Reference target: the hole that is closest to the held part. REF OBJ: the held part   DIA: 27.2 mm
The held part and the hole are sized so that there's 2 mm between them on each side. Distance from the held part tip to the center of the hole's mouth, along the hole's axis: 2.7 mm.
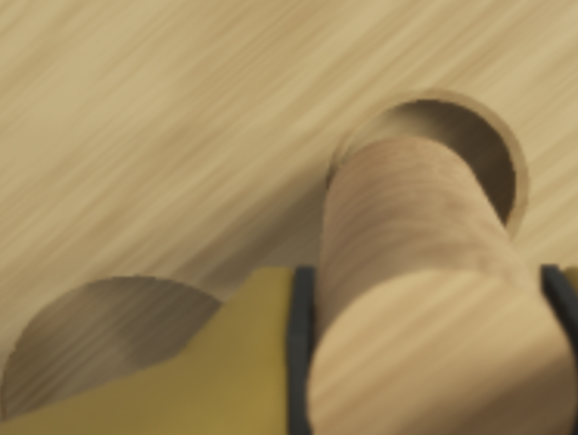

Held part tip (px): (403, 214)
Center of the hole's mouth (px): (427, 190)
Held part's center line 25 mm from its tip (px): (411, 254)
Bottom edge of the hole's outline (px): (425, 276)
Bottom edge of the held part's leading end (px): (402, 290)
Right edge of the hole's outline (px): (517, 191)
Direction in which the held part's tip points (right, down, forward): [0.01, -0.29, 0.96]
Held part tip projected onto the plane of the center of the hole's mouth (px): (402, 211)
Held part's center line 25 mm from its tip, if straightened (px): (411, 253)
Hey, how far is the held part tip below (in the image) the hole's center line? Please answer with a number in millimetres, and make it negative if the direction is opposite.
3.6
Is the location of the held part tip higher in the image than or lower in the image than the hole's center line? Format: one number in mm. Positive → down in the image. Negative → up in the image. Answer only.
3.6
